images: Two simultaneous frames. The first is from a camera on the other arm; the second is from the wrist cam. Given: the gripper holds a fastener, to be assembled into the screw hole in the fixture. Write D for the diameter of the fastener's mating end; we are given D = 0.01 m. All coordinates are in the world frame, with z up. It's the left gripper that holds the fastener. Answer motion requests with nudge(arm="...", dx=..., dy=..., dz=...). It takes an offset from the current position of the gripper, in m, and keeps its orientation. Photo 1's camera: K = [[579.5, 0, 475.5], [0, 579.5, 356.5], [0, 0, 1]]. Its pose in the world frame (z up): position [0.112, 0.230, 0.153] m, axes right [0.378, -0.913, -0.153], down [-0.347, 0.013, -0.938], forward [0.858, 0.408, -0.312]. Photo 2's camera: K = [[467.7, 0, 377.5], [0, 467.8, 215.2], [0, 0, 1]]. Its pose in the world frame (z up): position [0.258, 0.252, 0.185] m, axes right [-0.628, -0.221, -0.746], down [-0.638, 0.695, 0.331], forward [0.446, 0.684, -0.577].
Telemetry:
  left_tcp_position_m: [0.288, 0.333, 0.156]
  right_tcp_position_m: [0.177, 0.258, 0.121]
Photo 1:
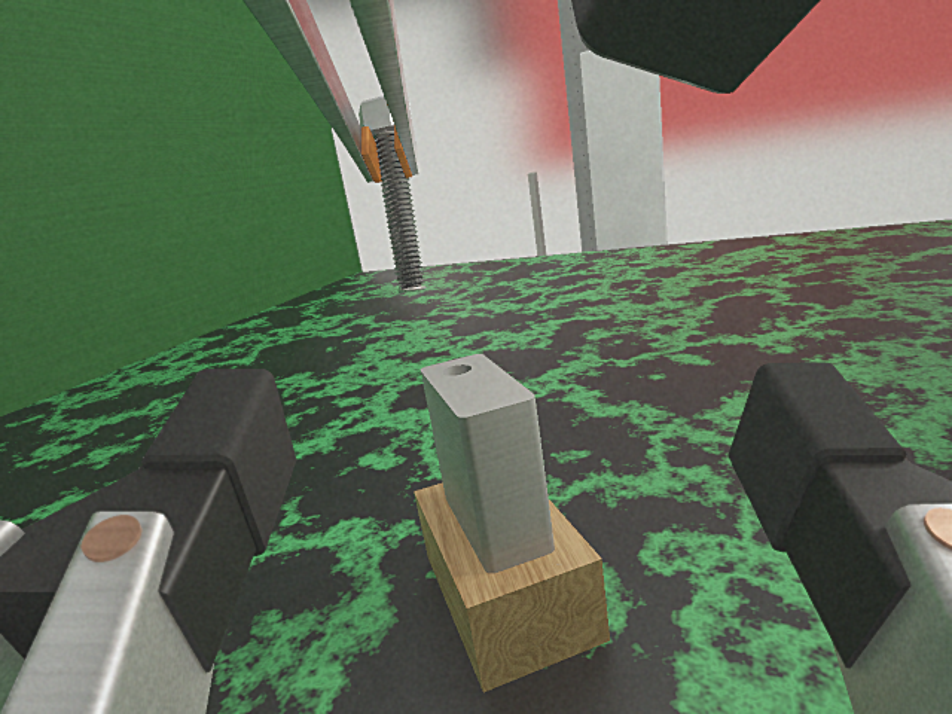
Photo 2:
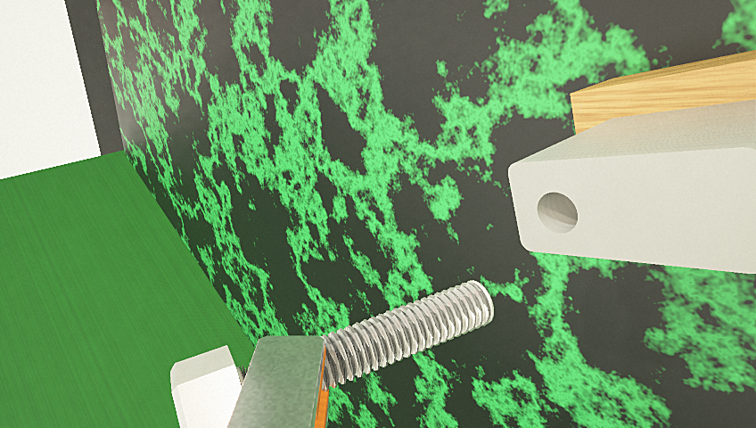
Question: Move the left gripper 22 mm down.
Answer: nudge(arm="left", dx=0.000, dy=0.000, dz=-0.022)
